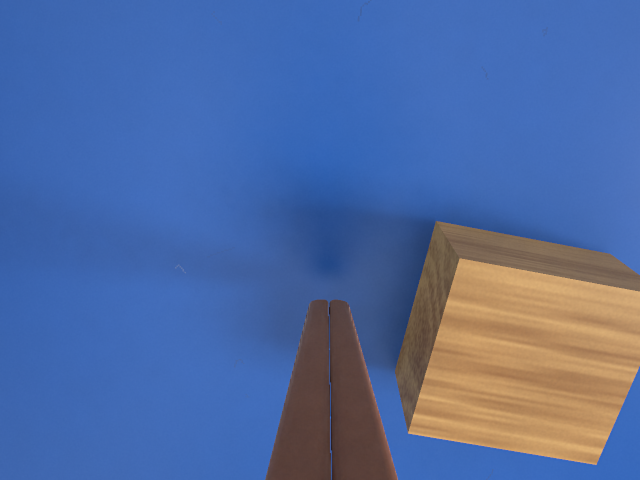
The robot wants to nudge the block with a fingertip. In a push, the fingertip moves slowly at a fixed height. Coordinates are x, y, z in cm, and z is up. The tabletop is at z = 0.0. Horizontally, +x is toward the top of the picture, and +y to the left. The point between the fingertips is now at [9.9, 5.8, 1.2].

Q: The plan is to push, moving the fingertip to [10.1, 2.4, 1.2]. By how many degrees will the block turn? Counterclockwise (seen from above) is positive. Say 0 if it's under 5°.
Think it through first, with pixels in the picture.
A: The push goes from [328, 306] to [458, 300].
In the picture, it goes mostly right.
The center of mass is at [513, 339].
The push's line passes above the center of mass.
Pushing right, above the center of mass, turns it clockwise.
Answer: -12
